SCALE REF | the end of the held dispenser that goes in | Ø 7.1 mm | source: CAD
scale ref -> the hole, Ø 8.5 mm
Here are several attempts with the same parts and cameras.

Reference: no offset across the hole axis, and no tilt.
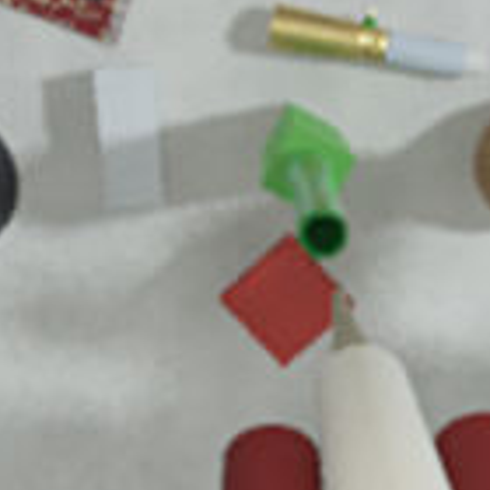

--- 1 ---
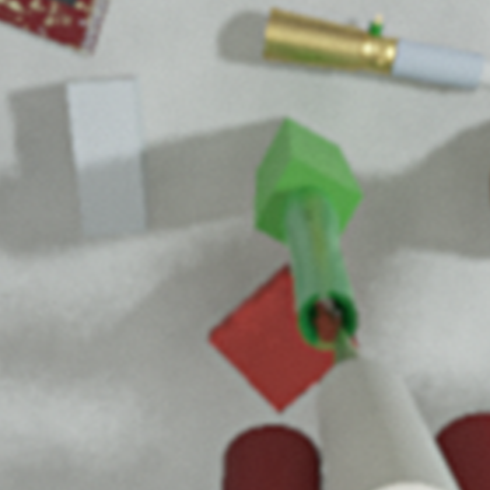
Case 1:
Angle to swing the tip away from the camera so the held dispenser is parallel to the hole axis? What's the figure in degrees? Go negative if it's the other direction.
-7
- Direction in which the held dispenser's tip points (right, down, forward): [0.01, -0.22, 0.97]

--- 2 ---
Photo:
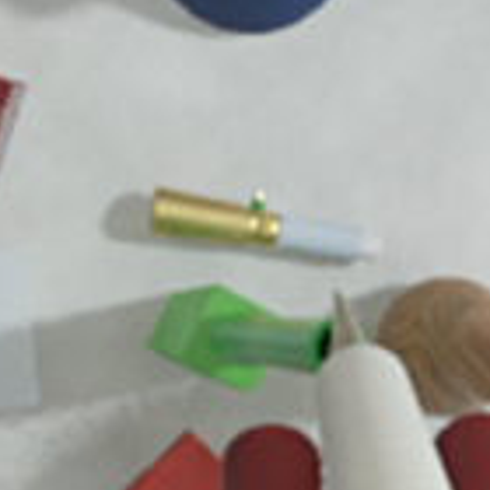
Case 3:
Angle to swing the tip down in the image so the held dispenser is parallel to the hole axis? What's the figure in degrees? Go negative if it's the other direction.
14
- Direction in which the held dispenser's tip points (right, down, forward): [0.00, -0.31, 0.95]

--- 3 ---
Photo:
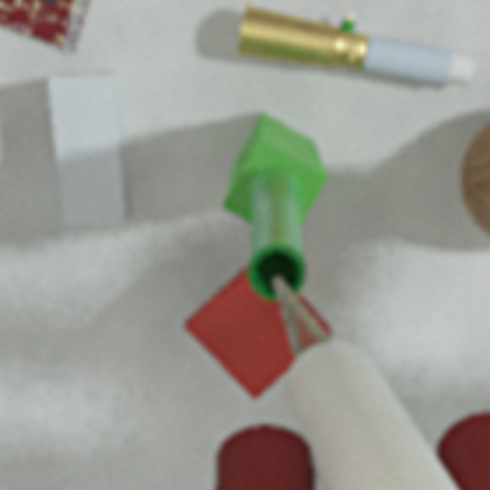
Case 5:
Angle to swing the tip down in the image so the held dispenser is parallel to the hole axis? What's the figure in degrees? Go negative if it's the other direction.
2
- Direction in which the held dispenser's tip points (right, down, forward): [-0.12, -0.34, 0.93]

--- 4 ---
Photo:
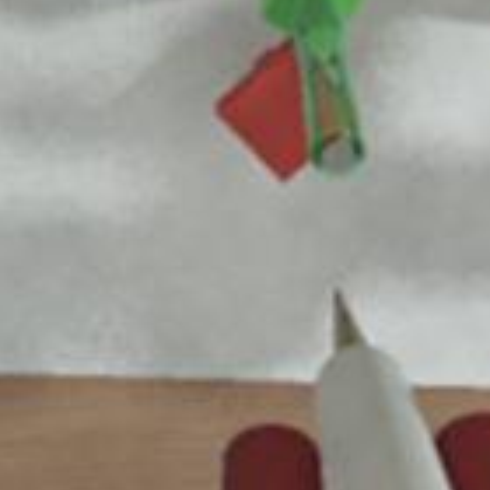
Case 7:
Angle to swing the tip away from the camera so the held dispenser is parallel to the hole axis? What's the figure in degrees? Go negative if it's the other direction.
-16
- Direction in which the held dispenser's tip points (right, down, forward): [0.00, -0.31, 0.95]

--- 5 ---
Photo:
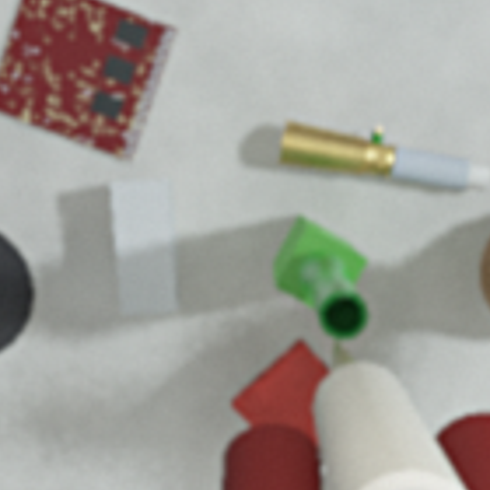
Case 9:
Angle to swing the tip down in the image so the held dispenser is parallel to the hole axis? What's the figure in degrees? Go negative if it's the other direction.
0
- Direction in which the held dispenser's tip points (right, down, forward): [0.00, -0.19, 0.98]

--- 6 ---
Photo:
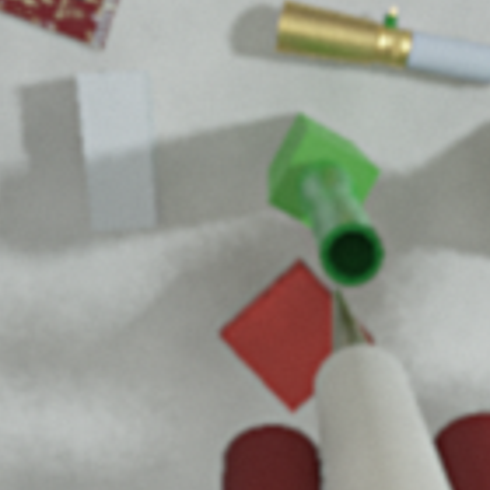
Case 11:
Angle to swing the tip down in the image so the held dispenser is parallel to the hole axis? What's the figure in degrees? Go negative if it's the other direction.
2
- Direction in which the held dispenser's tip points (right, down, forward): [0.00, -0.31, 0.95]

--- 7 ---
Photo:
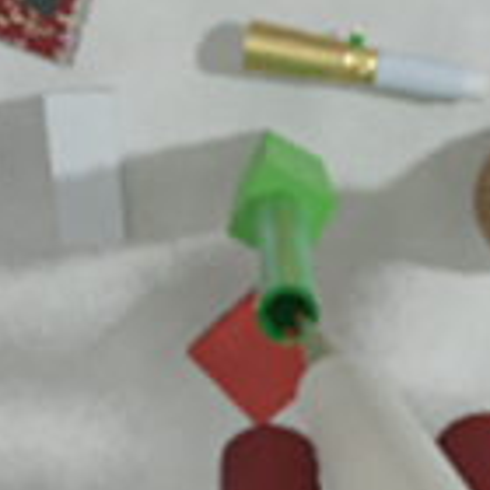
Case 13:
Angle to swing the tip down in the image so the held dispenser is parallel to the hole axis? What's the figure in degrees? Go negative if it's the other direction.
-3
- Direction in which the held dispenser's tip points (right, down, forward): [-0.07, -0.26, 0.96]
